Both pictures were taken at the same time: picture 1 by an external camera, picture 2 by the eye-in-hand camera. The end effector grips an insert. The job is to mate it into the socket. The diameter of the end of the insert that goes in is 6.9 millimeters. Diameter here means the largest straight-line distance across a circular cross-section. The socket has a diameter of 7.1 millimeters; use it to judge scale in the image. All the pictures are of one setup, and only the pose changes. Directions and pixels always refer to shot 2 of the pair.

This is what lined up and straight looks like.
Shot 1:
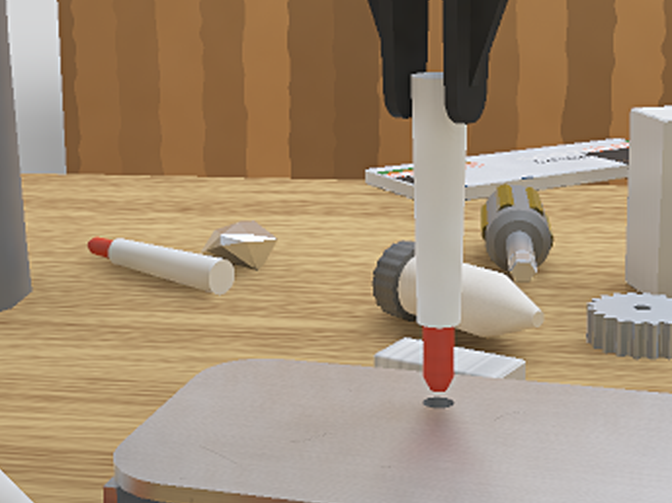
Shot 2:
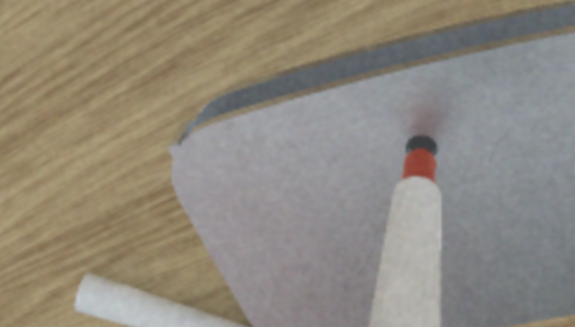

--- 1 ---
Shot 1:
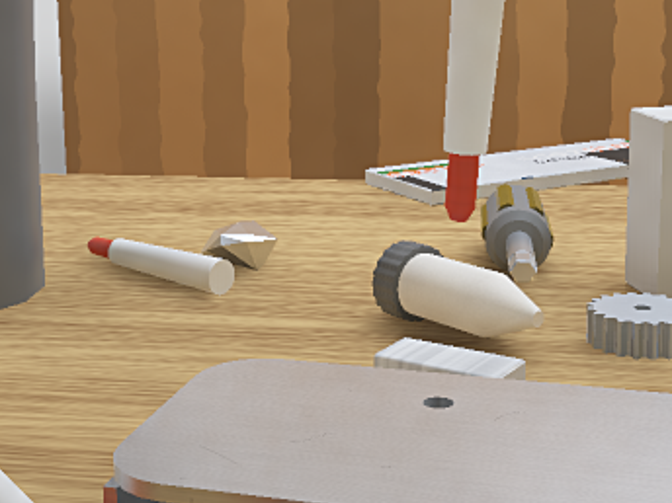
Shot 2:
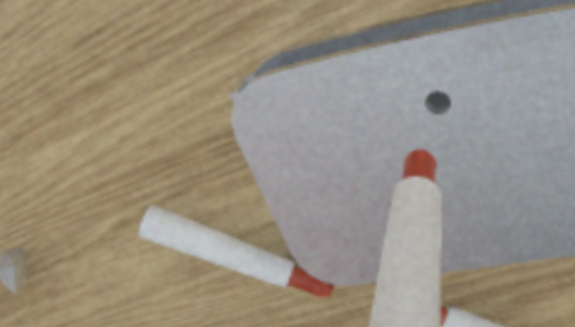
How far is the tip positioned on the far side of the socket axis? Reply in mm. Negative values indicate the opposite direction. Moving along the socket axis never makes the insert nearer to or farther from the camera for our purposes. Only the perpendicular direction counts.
-7.6

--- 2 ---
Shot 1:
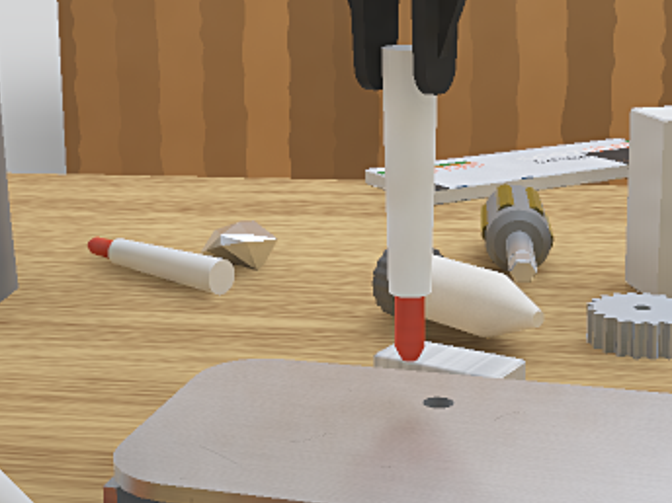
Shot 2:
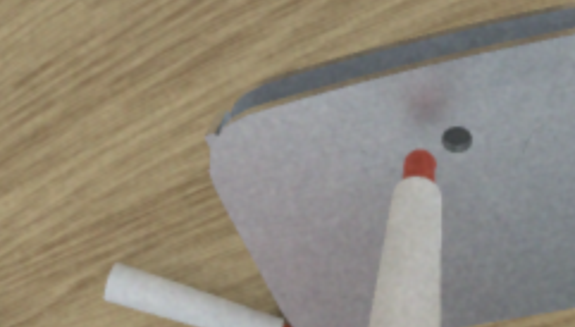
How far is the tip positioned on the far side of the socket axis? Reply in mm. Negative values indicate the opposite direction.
-0.4
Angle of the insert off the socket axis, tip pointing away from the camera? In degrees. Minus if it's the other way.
0

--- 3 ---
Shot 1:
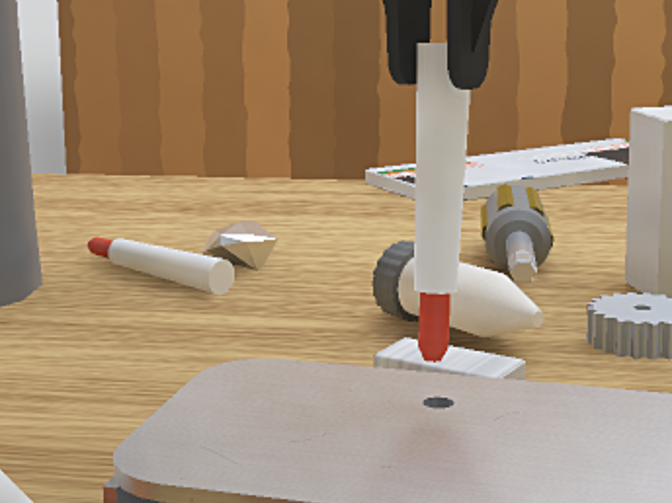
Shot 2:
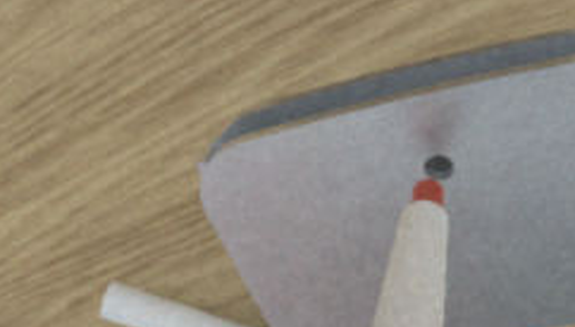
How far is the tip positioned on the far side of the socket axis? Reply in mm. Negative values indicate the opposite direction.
-0.7
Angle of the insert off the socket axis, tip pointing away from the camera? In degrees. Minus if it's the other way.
7
